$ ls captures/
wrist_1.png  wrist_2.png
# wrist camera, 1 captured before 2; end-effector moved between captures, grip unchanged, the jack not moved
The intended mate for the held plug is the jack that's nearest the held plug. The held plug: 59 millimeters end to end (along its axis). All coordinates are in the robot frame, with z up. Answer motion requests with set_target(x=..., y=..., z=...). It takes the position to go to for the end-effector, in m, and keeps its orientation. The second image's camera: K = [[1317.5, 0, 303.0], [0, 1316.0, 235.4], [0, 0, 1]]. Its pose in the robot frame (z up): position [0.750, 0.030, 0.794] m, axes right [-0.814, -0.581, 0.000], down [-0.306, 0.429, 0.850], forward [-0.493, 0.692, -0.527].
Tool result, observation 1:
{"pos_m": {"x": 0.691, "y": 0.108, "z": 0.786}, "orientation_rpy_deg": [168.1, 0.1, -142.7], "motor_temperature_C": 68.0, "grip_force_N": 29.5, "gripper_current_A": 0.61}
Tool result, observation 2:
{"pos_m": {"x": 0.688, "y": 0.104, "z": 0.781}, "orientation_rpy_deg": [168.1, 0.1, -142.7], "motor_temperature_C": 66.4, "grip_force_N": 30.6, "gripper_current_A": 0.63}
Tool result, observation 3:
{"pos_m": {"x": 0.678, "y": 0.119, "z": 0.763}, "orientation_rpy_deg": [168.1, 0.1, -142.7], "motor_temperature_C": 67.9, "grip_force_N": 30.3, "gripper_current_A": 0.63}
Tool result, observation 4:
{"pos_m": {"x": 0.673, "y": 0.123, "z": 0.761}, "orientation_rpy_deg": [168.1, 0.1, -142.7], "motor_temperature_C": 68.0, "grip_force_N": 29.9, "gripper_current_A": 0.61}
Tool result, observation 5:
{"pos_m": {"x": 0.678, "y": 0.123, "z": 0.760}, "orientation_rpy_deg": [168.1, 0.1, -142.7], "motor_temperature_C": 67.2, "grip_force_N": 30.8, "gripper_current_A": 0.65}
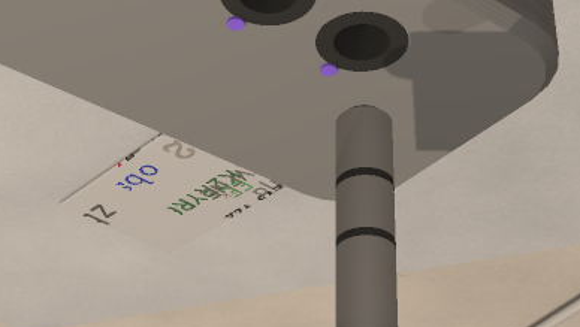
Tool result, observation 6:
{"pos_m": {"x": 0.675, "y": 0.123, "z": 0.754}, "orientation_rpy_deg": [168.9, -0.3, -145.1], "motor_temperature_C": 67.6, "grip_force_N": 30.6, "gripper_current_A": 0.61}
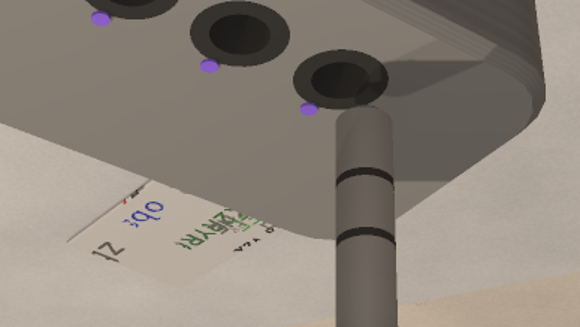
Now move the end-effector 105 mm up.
set_target(x=0.675, y=0.123, z=0.859)
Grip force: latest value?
30.6 N
